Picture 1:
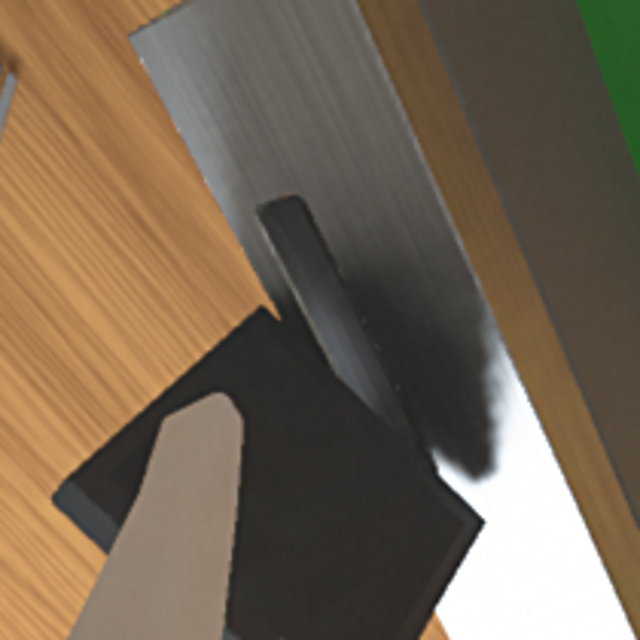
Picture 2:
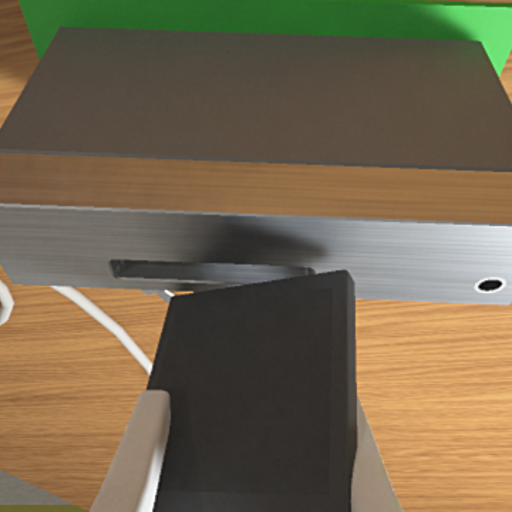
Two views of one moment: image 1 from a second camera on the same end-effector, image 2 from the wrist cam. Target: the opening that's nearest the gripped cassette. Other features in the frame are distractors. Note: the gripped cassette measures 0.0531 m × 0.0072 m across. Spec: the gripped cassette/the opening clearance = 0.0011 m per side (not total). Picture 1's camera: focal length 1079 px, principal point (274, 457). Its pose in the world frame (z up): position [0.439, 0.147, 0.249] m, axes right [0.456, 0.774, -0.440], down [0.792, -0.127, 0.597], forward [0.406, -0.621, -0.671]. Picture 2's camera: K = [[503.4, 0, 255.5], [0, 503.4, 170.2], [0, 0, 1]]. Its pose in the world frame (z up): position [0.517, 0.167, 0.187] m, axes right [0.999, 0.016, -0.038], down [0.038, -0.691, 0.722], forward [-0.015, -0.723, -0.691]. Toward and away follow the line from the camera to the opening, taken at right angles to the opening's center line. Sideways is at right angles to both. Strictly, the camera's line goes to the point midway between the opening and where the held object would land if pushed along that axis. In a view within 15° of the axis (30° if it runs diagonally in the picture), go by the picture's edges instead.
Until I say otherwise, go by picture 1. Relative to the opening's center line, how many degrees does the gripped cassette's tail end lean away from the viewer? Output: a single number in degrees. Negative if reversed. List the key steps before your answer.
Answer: Leading end at (365, 423)
30 mm back along its center line: (282, 524)
If it were straight, that would be at (289, 537)
The difference has a component of 6.3 px toward the viewer
At about 4.21 px/mm, that's 6.3 / 4.21 = 1.5 mm
Its tail end leans asin(1.5 / 30) = 3° that way, so its leading end points away from the viewer
Answer: -3
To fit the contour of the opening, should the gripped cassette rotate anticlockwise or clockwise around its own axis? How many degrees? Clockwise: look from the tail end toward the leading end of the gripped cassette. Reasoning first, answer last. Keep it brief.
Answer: Across its leading end, its midline runs from (251, 314) to (477, 530)
Matched to the opening, that would run from (301, 283) to (423, 549)
So it's rolled about 27° anticlockwise
Answer: 27 deg clockwise
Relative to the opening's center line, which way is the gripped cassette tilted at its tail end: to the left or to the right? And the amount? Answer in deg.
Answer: 4 deg left
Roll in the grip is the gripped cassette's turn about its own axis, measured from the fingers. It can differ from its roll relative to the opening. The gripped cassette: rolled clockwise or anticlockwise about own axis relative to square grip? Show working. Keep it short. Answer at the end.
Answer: Across its leading end, its midline runs from (251, 314) to (477, 530)
Square in the fingers, that would run from (301, 283) to (423, 549)
So it's rolled about 27° anticlockwise
Answer: anticlockwise
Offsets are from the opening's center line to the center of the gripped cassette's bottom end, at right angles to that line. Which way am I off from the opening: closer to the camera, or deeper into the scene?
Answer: Deeper into the scene.
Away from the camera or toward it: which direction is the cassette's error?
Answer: Away from the camera.
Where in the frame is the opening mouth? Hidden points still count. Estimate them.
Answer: (350, 349)
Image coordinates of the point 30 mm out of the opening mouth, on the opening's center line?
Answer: (271, 457)
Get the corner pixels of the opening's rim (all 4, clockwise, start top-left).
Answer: (252, 209), (298, 192), (441, 476), (395, 482)
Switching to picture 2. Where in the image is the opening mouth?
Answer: (212, 273)
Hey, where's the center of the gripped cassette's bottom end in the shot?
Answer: (257, 289)
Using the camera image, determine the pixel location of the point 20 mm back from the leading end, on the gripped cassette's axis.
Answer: (247, 361)
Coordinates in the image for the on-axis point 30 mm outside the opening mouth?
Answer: (199, 384)
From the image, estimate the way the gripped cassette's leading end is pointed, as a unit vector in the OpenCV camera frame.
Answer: [0.12, -0.71, 0.69]
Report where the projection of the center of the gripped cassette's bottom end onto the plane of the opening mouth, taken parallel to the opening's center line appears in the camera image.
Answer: (257, 279)
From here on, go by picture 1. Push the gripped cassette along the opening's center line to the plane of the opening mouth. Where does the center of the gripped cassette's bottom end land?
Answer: (372, 412)
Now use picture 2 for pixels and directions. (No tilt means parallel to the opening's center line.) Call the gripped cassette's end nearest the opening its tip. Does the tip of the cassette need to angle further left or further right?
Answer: Further left
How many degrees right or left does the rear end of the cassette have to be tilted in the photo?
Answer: 5° right.
